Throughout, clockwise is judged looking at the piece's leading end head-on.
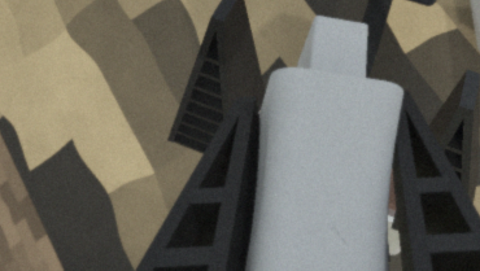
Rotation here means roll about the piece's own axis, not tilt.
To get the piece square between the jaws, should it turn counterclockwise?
No
